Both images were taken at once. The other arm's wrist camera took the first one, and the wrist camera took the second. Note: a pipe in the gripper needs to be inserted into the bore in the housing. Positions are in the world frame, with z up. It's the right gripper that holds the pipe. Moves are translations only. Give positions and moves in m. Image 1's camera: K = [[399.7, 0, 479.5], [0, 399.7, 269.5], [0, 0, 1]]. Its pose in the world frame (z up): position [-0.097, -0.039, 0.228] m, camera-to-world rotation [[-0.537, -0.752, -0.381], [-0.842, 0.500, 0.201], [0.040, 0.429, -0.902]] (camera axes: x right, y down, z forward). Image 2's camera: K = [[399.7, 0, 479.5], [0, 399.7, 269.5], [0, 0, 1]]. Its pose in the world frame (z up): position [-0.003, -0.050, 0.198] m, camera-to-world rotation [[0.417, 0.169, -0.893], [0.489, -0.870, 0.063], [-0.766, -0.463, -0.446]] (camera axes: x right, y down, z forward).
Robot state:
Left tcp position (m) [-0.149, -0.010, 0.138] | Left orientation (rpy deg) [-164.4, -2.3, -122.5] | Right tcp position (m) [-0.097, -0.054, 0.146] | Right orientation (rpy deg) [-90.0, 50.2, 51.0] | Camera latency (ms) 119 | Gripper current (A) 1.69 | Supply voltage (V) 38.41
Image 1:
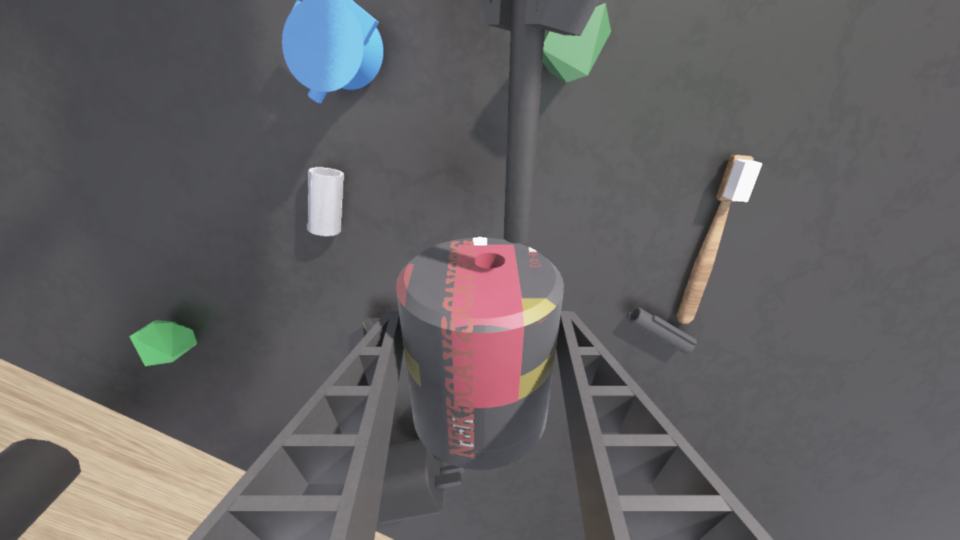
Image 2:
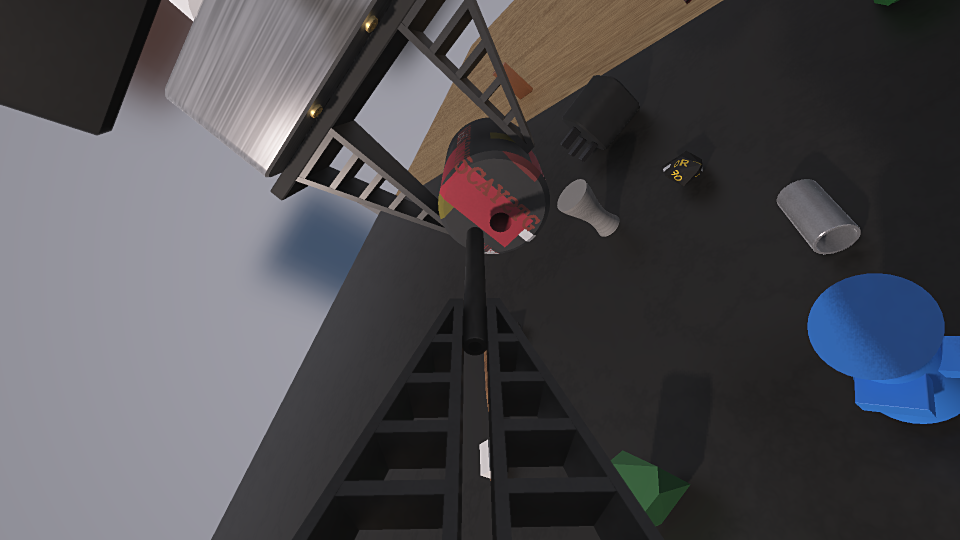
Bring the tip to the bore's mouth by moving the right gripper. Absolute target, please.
[-0.102, -0.044, 0.137]
